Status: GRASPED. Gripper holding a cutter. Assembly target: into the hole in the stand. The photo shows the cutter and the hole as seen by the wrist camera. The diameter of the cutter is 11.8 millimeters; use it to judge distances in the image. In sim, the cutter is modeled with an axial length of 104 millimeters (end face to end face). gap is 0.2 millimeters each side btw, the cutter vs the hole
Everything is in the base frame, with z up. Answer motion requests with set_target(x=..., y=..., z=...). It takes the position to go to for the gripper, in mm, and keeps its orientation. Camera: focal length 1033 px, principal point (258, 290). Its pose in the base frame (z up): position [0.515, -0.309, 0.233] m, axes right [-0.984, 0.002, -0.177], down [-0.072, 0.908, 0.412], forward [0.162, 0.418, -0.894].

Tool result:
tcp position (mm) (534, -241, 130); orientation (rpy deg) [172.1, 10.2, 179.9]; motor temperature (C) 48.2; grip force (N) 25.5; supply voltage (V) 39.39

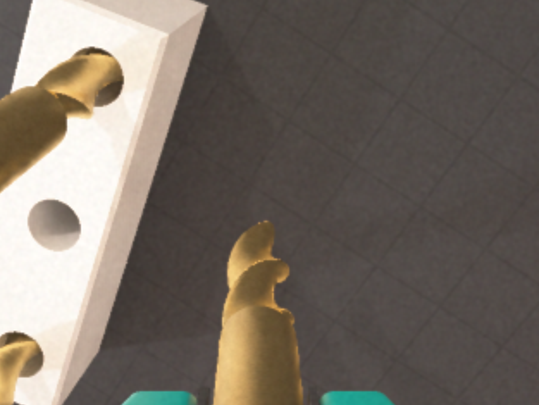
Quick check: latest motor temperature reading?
48.2 C
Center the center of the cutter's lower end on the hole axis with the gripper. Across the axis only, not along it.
set_target(x=579, y=-242, z=130)
